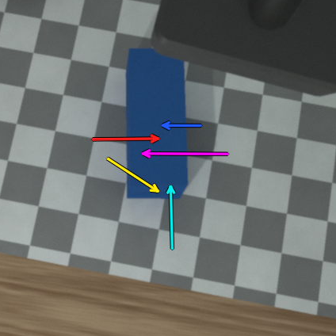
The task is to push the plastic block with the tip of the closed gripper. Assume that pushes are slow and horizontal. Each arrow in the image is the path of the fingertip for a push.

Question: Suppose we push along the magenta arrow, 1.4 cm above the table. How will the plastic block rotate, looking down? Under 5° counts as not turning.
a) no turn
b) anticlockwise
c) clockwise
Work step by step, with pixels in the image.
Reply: The push goes from (227, 153) to (143, 153).
In the image, it goes mostly left.
The center of mass is at (154, 124). Projected to the push's height, it's at (153, 128).
The push's line passes below the center of mass.
Pushing left, below the center of mass, turns it clockwise.
Answer: c
